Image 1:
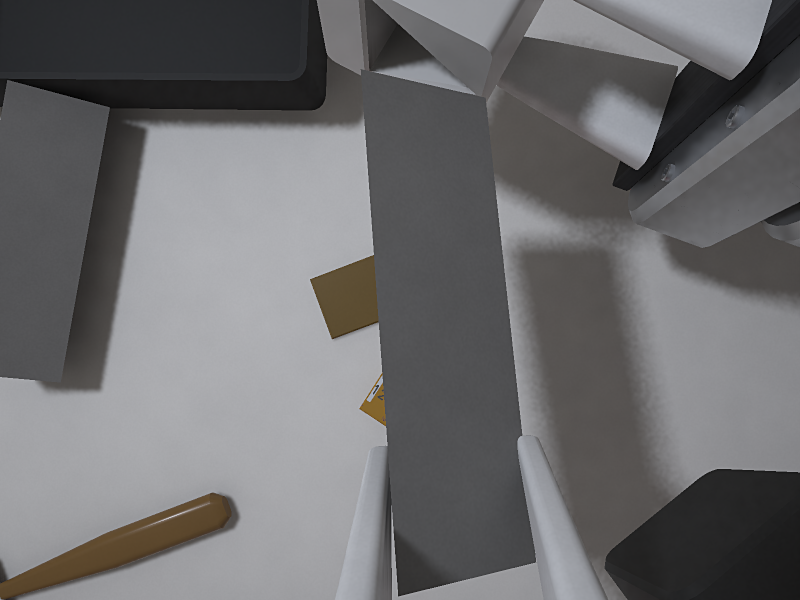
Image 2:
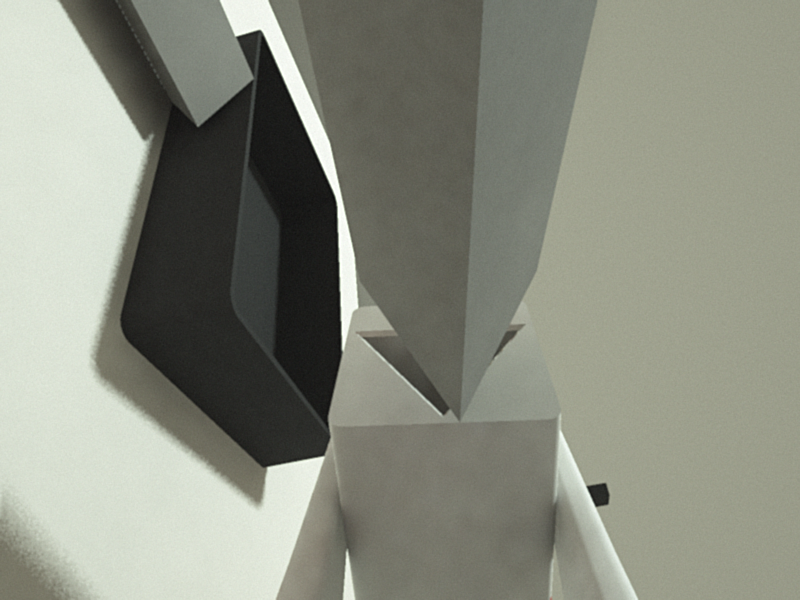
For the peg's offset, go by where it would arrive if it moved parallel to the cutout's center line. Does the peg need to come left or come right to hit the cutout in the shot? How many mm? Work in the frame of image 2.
Left, 2 mm
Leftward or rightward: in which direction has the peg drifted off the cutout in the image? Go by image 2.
Rightward
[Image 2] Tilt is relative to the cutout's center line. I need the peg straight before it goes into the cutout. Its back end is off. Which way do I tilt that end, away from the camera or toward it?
Away from the camera.
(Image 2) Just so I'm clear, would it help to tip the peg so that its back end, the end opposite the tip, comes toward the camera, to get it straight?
No
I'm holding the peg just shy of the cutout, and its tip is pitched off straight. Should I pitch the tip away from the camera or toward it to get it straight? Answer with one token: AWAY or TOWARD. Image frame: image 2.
TOWARD
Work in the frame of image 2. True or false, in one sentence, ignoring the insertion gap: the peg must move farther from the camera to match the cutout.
True, it must move farther from the camera.
